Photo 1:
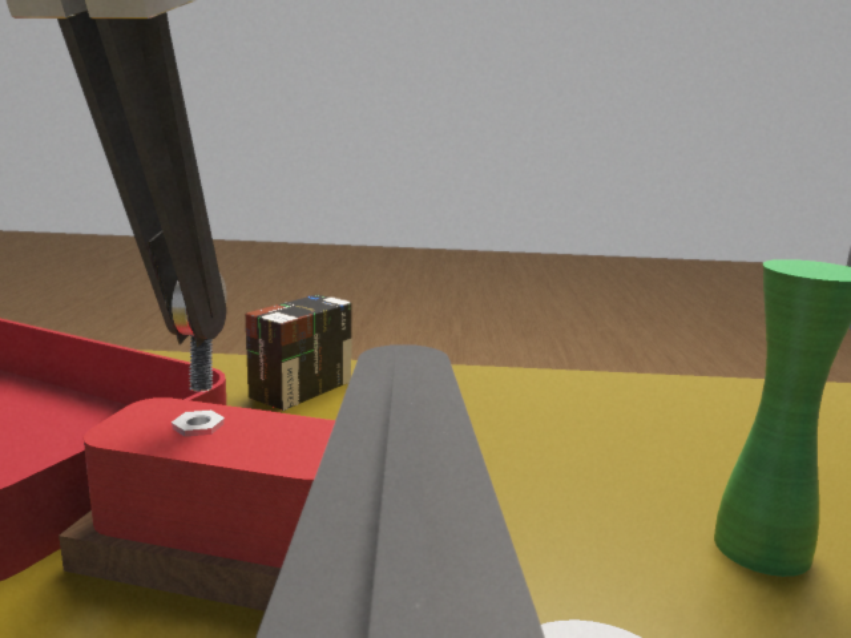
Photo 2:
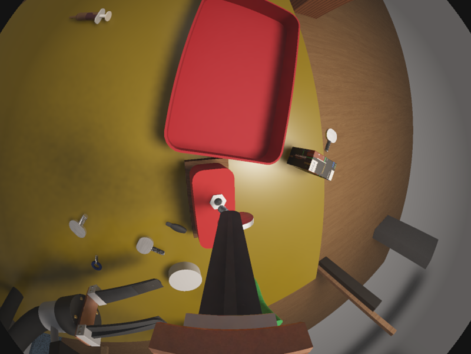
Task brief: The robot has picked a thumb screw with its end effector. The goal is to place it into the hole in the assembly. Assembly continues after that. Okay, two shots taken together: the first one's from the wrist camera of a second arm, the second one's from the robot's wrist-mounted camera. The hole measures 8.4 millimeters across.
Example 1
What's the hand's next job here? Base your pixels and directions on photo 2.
Tilt the thumb screw's tail end 8.1° left, pivoting on its tip. Move the thumb screw 2.1 mm up in the image. Then push it straight in.
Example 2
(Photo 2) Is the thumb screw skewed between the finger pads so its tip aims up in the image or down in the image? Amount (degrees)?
Unclear from this view: probably between 19.0° up and 30.0° down. A closer look or another angle would help.
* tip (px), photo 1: (201, 388)
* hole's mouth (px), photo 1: (198, 420)
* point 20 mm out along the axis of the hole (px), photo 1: (195, 368)
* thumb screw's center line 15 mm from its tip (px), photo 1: (201, 348)
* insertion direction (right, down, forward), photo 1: [-0.03, 0.96, 0.28]
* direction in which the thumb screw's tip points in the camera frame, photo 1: [-0.05, 0.99, 0.14]
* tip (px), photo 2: (221, 208)
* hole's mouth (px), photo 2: (218, 201)
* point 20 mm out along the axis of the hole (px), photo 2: (223, 209)
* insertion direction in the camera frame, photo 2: [-0.33, -0.24, 0.91]
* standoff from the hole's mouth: 12.6 mm
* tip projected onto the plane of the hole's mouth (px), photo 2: (218, 203)
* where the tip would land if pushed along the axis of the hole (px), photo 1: (203, 420)
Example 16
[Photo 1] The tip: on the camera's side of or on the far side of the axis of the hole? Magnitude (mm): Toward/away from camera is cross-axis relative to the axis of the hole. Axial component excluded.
camera's side, 1.3 mm
